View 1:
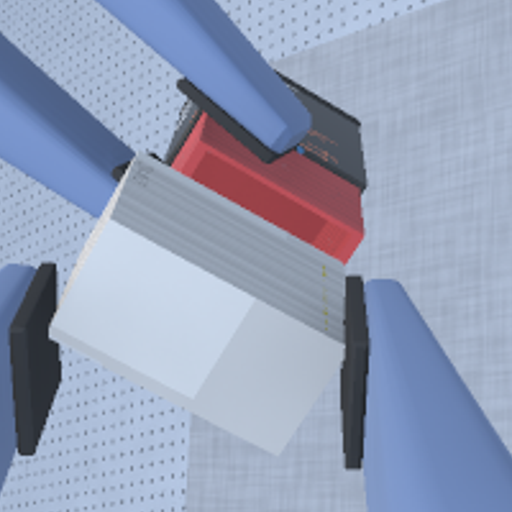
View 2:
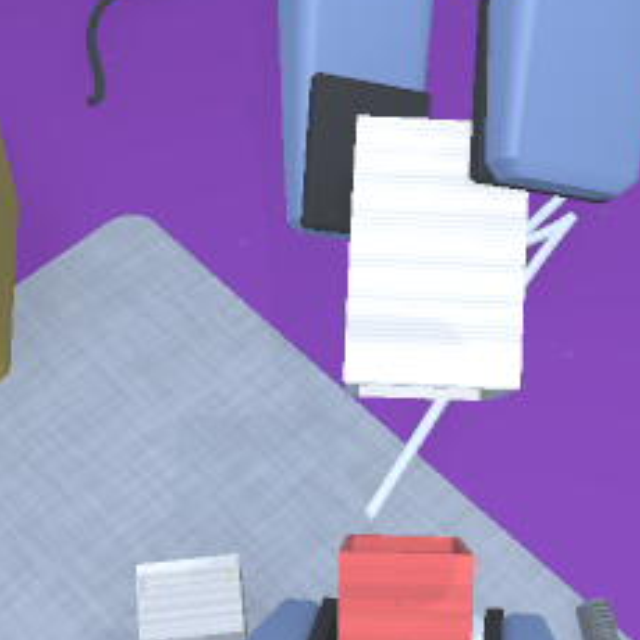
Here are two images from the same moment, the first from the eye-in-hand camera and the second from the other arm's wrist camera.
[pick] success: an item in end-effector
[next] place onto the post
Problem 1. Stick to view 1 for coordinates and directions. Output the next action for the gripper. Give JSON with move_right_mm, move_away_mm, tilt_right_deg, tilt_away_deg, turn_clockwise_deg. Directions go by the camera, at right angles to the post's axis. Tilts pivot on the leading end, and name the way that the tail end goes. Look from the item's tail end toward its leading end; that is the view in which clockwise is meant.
{"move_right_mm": 6.4, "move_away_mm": 0.9, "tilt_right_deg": 0, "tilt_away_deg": 0, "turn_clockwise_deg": 1}
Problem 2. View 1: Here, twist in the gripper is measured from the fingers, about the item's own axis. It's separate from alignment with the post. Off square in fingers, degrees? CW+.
+28°
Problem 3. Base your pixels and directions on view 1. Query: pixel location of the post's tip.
(259, 226)
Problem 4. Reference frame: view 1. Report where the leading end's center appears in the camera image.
(211, 257)
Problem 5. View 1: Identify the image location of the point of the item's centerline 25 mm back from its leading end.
(198, 333)
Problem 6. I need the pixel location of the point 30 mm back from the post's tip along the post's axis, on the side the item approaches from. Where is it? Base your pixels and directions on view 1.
(251, 304)
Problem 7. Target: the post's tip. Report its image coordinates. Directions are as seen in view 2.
(404, 543)
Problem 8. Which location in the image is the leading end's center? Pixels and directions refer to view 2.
(424, 393)
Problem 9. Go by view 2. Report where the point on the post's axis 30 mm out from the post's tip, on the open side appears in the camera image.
(413, 291)
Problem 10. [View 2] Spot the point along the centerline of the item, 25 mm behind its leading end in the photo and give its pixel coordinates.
(434, 177)
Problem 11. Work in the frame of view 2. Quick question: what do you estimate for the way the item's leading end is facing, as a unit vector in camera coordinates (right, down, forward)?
[-0.03, 1.00, 0.05]
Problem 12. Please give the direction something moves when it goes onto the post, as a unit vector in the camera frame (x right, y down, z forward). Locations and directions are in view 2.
[-0.03, 1.00, 0.05]
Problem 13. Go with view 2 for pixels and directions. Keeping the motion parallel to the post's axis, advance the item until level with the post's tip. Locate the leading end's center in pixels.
(419, 547)
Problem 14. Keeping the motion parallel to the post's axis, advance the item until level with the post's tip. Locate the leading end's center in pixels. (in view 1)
(219, 215)
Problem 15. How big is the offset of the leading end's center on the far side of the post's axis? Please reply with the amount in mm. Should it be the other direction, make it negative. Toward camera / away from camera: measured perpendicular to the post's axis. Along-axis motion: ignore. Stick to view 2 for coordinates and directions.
-6.2
